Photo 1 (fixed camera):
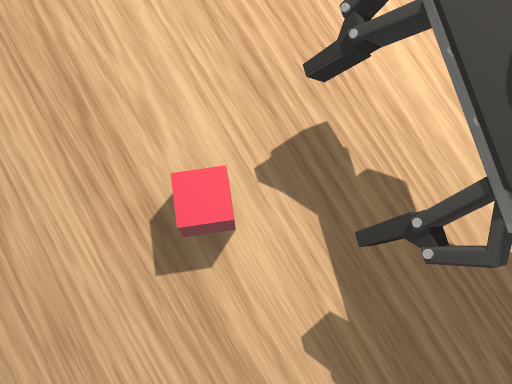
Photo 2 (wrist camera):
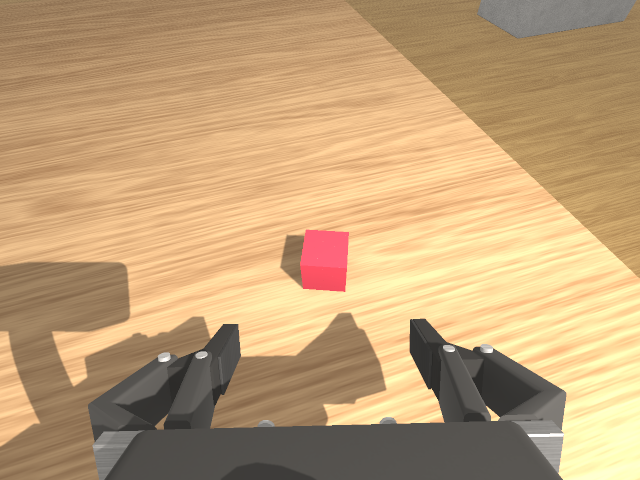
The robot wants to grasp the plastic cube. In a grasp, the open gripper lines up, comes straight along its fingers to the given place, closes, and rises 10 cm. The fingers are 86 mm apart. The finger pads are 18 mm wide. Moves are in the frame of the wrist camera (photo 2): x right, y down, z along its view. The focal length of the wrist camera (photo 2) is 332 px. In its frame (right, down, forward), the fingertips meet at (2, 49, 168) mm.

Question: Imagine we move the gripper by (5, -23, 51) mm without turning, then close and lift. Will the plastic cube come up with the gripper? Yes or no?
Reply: No

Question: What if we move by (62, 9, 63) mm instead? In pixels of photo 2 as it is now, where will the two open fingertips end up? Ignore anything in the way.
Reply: (351, 325) and (475, 321)

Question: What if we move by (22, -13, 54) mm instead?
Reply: (291, 296) and (420, 293)

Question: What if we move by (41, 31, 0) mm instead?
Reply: (321, 400) and (491, 396)

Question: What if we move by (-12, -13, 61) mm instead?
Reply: (243, 294) and (368, 290)

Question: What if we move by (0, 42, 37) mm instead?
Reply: (254, 389) and (393, 386)

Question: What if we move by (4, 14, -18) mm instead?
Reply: (239, 383) and (430, 378)
